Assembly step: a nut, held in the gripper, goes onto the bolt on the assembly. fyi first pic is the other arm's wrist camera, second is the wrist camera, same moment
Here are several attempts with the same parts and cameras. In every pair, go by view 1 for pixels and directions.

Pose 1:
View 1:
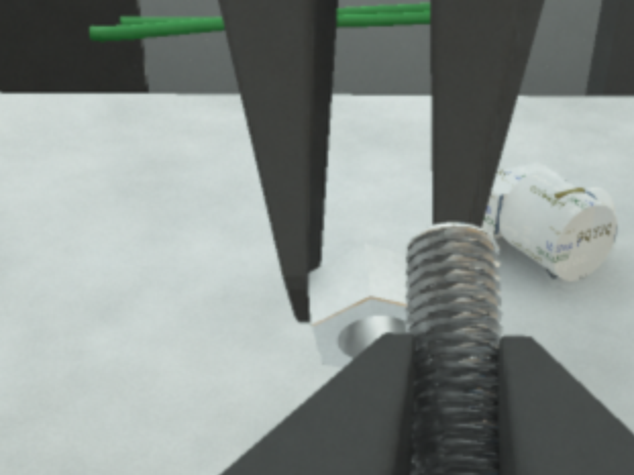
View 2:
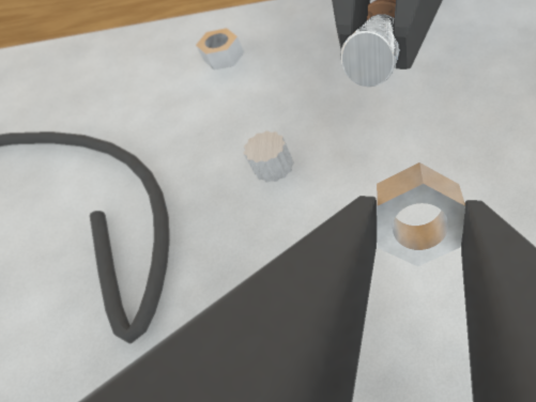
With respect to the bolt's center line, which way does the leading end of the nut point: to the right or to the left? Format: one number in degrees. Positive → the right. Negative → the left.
+5.8
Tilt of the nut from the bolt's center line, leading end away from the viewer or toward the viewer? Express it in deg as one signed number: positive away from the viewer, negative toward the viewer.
-6.7
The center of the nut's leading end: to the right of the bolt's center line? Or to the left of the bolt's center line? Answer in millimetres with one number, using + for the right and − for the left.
-10.5
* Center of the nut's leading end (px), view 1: [377, 339]

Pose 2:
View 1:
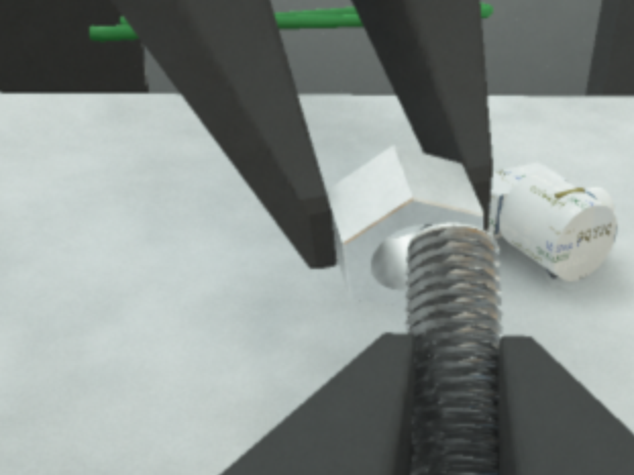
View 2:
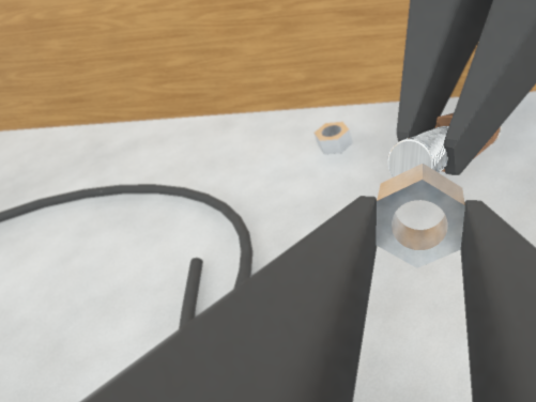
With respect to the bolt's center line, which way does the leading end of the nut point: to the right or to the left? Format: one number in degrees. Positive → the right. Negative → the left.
+15.5
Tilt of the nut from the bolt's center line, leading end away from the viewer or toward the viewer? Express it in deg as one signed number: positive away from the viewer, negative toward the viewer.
-10.1
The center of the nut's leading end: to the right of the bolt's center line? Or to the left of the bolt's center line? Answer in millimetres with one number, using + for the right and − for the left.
-4.9
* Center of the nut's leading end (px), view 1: [415, 258]

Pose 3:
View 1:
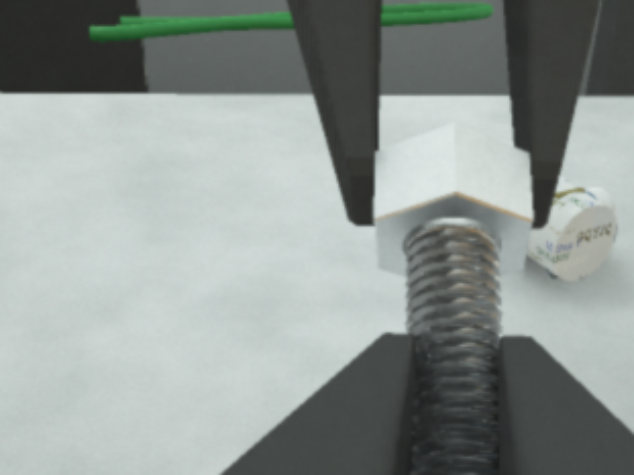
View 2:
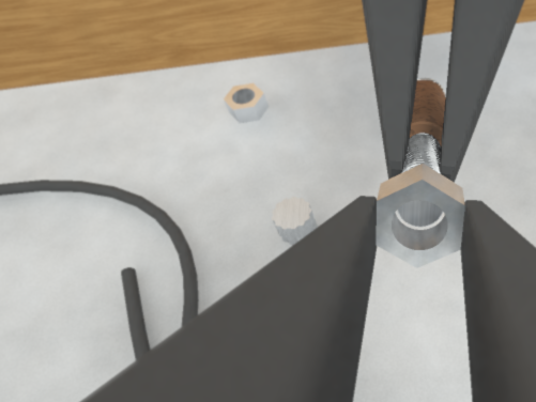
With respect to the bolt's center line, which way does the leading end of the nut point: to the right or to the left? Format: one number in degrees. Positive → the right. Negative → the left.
0.0
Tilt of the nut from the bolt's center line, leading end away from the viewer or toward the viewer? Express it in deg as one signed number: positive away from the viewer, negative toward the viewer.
0.0
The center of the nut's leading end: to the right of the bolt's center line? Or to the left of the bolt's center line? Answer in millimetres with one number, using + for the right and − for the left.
0.0
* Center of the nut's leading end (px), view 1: [452, 246]

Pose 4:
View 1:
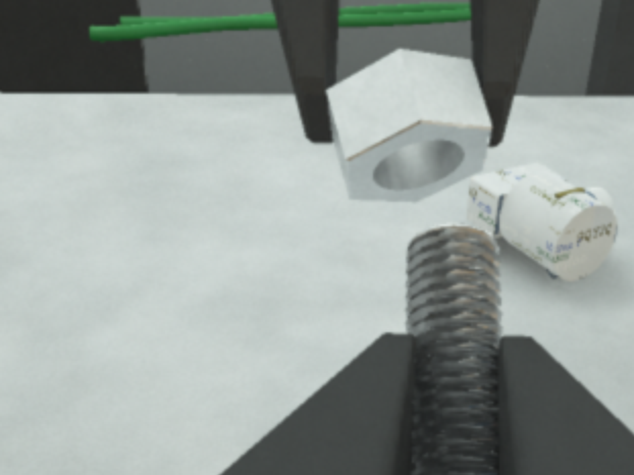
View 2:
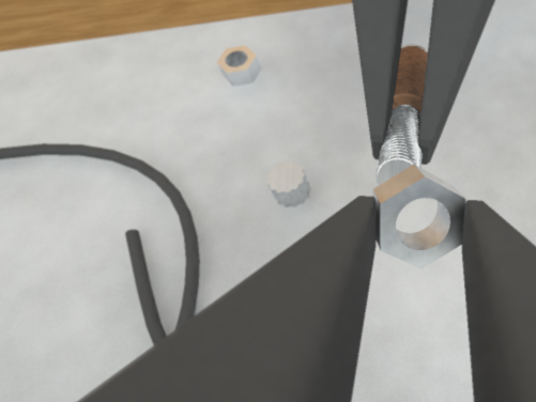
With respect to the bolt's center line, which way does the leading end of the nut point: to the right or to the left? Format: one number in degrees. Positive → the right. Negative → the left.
+14.7
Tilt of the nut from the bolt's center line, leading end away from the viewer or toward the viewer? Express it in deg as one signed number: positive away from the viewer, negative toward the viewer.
+10.7
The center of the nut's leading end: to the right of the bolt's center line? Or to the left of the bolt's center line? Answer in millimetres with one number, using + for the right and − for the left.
-4.2
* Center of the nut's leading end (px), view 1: [418, 166]
